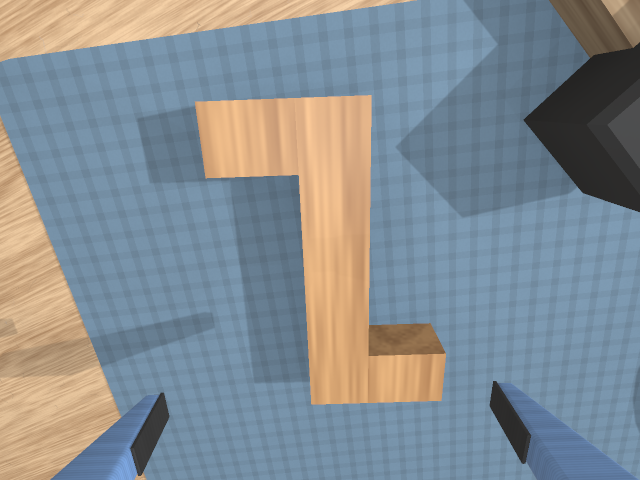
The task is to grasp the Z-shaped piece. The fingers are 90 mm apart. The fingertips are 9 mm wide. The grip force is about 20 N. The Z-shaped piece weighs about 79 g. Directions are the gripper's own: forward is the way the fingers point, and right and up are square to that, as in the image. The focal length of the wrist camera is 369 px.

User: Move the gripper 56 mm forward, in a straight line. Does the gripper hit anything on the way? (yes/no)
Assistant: no

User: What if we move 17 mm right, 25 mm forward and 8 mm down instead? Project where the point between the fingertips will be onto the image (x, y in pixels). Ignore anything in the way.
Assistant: [376, 361]

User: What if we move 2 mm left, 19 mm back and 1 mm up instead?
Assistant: [322, 457]

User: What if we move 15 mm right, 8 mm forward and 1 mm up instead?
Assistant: [376, 374]

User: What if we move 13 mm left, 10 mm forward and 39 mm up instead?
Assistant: [272, 257]
